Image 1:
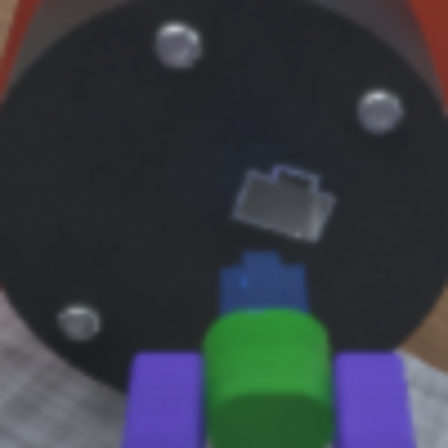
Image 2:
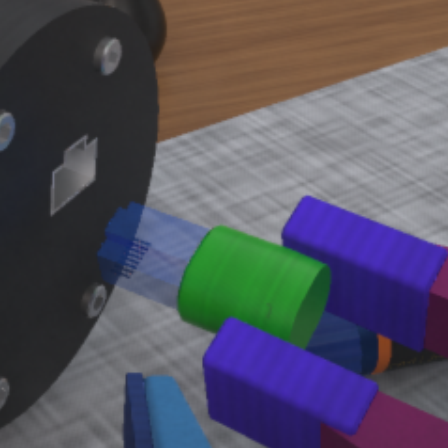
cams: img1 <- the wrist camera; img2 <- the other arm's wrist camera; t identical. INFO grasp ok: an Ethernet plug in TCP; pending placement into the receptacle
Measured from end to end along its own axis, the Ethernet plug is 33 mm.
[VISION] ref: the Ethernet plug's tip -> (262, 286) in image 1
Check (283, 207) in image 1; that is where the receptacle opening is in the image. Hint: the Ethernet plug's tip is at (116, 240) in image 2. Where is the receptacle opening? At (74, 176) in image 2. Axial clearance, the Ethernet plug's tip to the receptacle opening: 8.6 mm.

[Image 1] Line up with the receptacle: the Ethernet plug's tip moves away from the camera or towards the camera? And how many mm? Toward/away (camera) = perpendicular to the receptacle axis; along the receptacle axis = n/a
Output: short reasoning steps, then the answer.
Image 1: tip at (262, 286), receptacle at (283, 207)
Image 2: tip at (116, 240), receptacle at (74, 176)
Let g be the gap along the axis, d the offset away from image 1's camera, and s the offset to the right in image 1
s ≈ -3.4 mm
In image 1 it looks 11.1 mm out along the axis: 0.5 g + 0.87 d + 0.02 s = 11.1
In image 2 it looks 9.9 mm out along the axis: 0.9 g + 0.38 d + 0.23 s = 9.9
Solving: g = 8.5 mm, d = 7.9 mm
=> Towards, 7.9 mm
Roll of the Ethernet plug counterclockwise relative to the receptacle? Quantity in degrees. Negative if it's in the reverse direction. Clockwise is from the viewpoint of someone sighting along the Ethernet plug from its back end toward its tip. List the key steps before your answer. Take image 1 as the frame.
Across its tip, its midline runs from (221, 286) to (303, 285)
Matched to the receptacle, that would run from (223, 274) to (300, 297)
So it's rolled about 20° counterclockwise
=> 20
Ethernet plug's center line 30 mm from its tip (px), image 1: (270, 415)
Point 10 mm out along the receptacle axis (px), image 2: (127, 197)
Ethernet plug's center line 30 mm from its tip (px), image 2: (291, 306)
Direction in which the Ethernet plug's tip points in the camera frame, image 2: [-0.82, -0.23, 0.53]
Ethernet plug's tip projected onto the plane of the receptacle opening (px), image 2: (71, 221)
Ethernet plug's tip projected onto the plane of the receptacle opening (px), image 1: (261, 254)
